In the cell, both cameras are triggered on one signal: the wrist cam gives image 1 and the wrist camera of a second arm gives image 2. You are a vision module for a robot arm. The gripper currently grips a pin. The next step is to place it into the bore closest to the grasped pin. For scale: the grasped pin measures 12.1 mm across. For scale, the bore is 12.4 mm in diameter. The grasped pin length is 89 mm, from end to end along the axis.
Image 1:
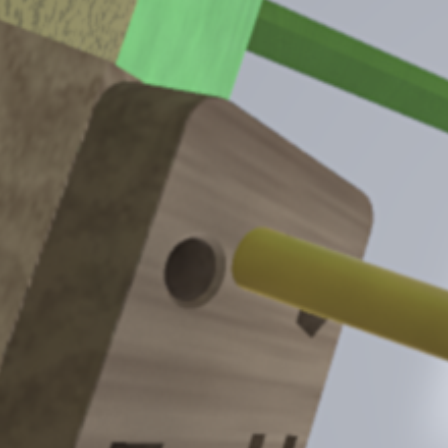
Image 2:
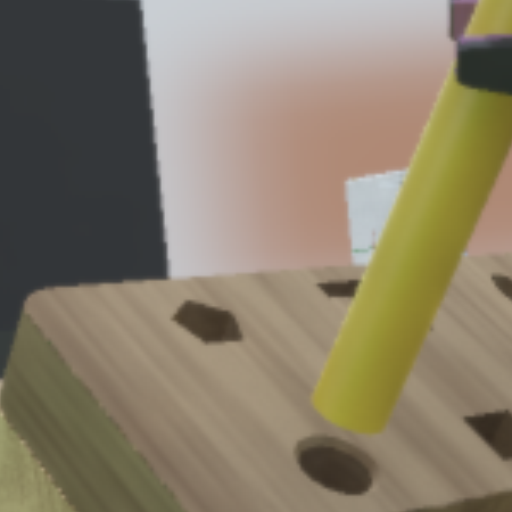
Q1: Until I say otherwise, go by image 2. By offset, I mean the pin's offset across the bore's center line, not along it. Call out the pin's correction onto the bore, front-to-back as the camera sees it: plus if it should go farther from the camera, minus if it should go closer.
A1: +4.6 mm
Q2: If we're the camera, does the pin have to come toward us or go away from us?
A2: away from us
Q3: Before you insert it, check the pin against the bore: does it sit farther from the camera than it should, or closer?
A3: Closer
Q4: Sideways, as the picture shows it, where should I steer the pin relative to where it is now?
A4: Further right
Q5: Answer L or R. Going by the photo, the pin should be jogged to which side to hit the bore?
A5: R
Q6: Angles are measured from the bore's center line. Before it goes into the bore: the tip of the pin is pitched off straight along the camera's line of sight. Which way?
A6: Toward the lens
